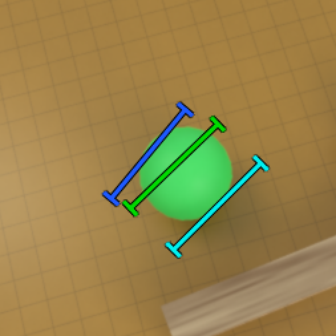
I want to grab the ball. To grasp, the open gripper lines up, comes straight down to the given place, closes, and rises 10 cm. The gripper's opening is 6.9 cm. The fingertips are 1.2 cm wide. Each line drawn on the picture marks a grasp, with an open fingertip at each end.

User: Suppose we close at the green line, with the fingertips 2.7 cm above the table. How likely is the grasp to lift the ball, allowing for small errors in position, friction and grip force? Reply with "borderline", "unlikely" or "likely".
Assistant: likely
